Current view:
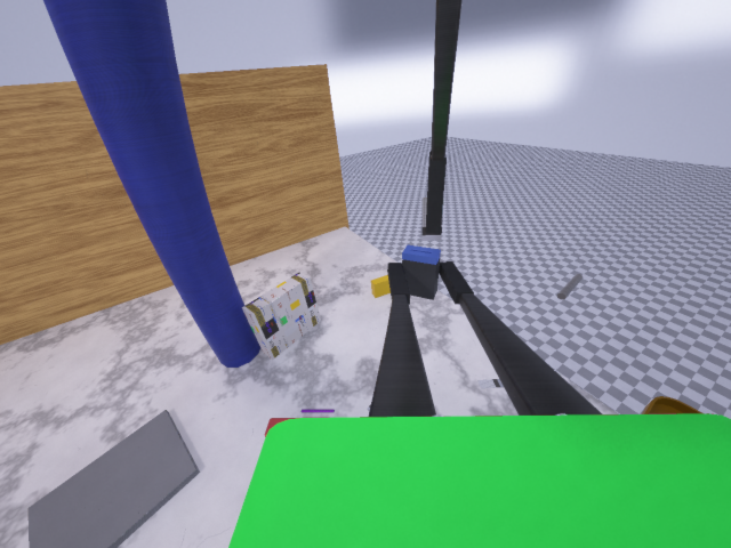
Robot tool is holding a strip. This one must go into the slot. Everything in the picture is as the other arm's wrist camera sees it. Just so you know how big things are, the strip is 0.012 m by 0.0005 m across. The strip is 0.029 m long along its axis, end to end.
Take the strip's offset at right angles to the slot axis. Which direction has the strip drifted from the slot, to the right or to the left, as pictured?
It has drifted to the right.
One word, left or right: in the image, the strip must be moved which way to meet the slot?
left
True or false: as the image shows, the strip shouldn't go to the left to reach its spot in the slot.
False
